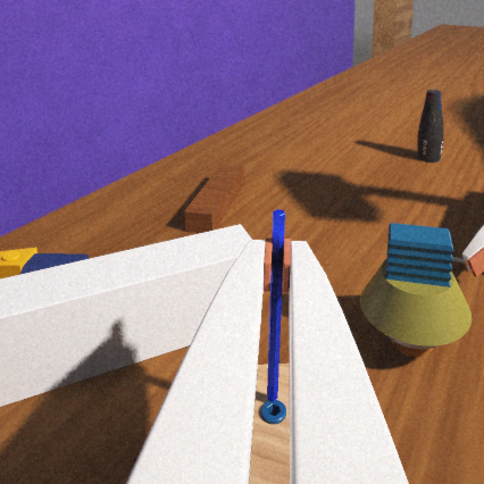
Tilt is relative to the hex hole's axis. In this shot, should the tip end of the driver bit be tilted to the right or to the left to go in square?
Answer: It should be tilted to the right.
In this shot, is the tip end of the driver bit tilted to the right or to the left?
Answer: It's tilted to the left.
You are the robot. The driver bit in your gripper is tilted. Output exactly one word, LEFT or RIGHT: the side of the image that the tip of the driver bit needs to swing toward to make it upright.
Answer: RIGHT
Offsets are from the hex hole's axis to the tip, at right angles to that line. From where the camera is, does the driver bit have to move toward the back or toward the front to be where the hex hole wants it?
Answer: front
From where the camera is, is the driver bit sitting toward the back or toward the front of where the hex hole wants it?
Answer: back
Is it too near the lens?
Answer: No
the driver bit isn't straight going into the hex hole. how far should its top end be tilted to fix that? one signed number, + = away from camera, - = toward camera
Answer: +2.3°
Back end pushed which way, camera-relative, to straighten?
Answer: Away from the camera.
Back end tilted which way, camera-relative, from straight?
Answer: Toward the camera.
